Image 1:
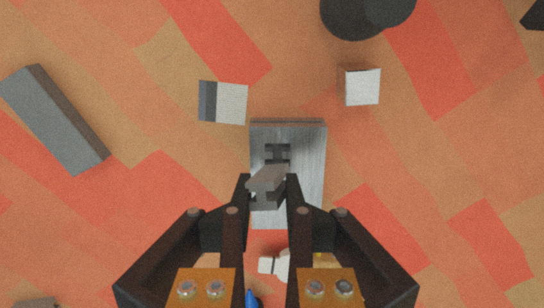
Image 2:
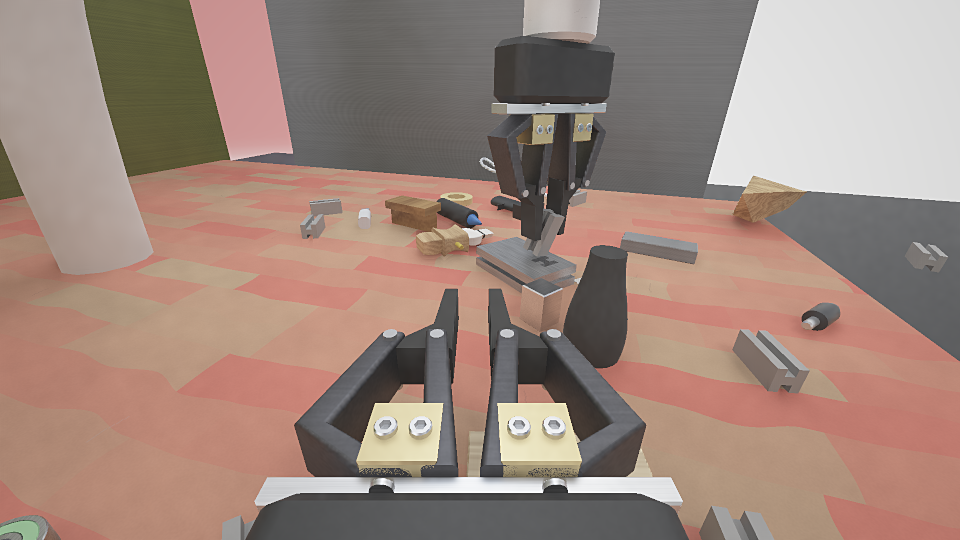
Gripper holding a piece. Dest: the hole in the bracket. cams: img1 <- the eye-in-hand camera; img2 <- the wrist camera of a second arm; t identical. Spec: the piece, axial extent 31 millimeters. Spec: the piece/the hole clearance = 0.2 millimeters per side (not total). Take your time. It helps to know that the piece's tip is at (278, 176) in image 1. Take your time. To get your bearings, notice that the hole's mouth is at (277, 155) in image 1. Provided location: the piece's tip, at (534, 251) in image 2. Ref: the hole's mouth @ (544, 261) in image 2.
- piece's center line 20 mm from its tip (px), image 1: (267, 188)
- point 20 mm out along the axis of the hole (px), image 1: (278, 172)
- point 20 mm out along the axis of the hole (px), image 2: (547, 235)
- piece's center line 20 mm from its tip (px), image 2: (545, 226)
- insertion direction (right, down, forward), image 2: [-0.02, 0.90, 0.43]
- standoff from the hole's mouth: 4 mm
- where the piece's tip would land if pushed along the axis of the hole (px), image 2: (534, 256)
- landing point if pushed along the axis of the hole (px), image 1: (278, 172)

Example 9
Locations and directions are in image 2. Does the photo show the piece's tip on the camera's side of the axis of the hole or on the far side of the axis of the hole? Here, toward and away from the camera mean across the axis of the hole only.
far side

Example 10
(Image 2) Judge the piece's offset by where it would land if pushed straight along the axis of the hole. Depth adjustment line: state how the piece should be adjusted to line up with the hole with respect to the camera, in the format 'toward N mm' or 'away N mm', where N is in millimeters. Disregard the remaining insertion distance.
toward 7 mm

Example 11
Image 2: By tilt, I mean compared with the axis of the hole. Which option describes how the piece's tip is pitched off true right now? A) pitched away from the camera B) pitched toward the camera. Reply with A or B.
B

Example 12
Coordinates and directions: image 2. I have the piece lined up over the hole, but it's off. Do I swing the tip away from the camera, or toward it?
Away from the camera.

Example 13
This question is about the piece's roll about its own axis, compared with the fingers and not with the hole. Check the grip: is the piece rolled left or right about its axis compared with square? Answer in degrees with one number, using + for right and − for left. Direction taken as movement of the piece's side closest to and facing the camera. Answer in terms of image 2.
9

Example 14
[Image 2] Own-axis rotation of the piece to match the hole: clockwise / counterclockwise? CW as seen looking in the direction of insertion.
clockwise

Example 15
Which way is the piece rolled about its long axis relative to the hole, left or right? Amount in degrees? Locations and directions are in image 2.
11 degrees right

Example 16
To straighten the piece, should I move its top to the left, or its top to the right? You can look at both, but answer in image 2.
Top to the left

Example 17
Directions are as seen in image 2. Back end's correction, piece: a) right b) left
b
